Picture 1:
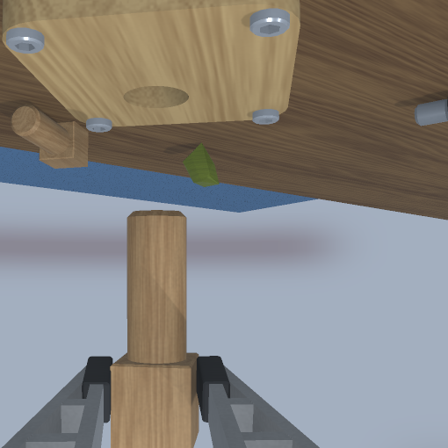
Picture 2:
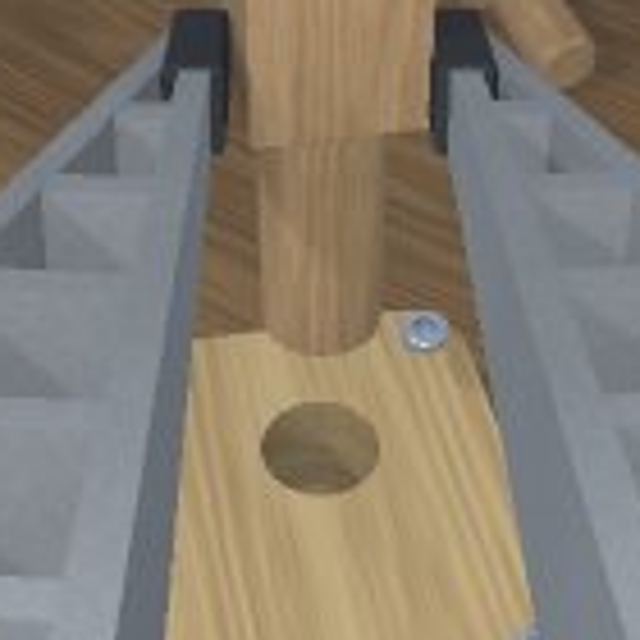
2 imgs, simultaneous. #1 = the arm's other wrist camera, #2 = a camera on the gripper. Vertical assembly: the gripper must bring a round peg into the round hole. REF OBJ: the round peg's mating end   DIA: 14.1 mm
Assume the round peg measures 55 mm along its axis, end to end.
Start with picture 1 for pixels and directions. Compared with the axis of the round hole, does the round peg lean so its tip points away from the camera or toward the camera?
Toward
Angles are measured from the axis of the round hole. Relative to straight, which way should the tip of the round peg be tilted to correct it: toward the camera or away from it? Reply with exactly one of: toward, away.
away
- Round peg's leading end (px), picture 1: (156, 211)
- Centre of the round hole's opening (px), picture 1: (156, 97)
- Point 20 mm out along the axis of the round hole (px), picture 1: (156, 179)
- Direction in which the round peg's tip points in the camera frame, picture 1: [0.00, -1.00, -0.01]
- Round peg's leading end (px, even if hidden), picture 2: (321, 322)
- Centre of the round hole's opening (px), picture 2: (320, 447)
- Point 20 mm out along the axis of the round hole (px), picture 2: (321, 358)
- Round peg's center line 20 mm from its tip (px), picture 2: (321, 196)
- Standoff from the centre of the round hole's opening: 27.9 mm
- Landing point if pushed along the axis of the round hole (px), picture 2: (319, 452)
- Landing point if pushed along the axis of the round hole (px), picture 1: (156, 96)
